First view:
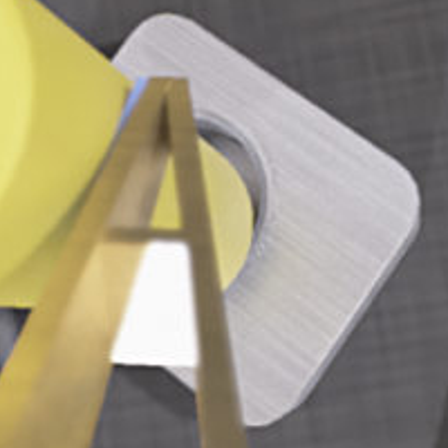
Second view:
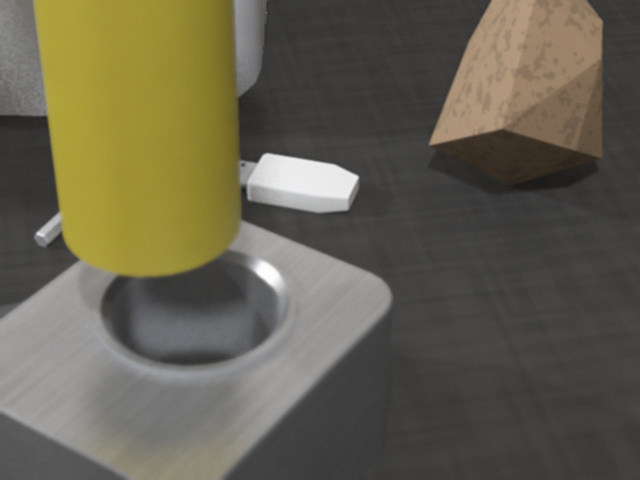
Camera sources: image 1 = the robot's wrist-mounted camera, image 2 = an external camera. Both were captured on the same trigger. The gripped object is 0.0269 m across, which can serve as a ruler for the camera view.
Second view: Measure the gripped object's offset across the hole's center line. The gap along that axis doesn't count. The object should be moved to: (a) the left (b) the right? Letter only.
b

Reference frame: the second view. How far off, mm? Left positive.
5.8 mm

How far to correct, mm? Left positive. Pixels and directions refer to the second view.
-5.8 mm
